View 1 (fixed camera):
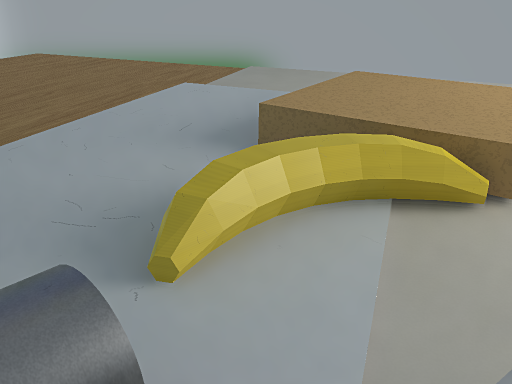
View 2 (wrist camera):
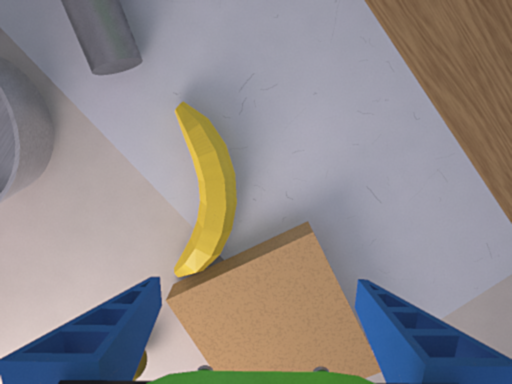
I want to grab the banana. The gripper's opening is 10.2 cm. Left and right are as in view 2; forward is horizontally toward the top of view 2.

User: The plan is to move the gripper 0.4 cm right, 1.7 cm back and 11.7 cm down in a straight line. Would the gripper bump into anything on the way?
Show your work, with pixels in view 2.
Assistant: Path of the gripper's tip: [258, 292] to [261, 233]
Height above the table: 15.3 cm to 3.6 cm
Nothing is in the way.
Answer: No
